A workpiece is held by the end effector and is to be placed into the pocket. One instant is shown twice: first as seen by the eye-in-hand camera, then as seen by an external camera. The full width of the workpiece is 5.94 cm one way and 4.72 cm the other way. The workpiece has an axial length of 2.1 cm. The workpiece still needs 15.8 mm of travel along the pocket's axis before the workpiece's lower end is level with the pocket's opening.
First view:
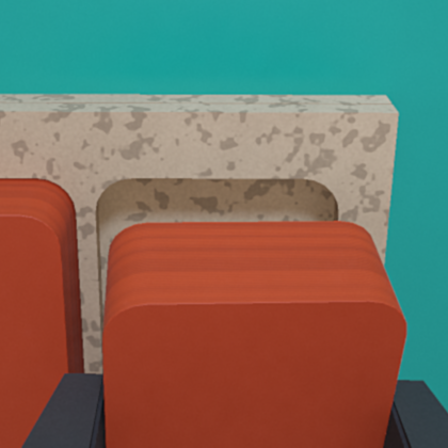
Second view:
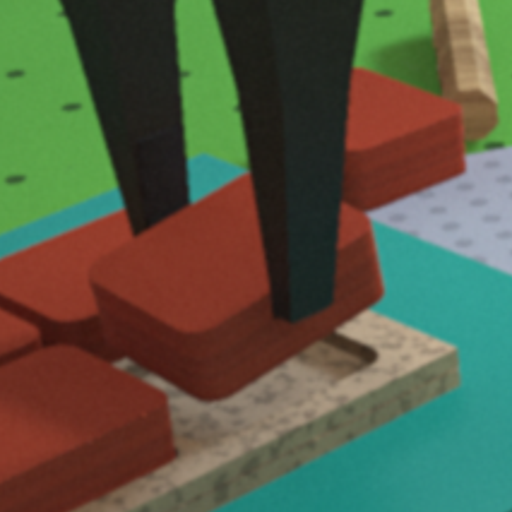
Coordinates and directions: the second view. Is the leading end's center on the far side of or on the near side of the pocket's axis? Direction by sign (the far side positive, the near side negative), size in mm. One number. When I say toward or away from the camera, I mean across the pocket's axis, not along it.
-1.6
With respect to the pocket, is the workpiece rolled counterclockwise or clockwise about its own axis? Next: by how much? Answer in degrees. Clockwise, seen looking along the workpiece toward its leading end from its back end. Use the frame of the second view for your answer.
1° clockwise
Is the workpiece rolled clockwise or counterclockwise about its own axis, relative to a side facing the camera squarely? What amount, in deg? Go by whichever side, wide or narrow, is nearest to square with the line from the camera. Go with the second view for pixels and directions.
32° counterclockwise
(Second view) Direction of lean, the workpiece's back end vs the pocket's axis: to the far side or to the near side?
near side
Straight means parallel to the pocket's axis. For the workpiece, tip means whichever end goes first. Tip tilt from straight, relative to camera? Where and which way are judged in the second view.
8° away from the camera.
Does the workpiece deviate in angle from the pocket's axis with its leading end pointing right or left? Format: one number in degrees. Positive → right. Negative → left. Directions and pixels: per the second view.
5
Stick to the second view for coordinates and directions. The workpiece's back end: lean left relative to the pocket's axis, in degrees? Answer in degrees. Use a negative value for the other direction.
5
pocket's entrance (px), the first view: x=215, y=311
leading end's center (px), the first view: x=235, y=349
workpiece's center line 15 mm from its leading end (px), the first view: x=243, y=412
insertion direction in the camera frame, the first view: [-0.01, -0.34, 0.94]
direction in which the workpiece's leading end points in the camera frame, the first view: [-0.06, -0.49, 0.87]
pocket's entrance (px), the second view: x=238, y=370
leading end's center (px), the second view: x=245, y=316
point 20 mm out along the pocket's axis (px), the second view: x=229, y=299
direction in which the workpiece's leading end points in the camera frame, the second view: [0.13, 0.76, 0.63]
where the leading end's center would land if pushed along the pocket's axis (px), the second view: x=252, y=372
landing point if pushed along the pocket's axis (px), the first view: x=232, y=303
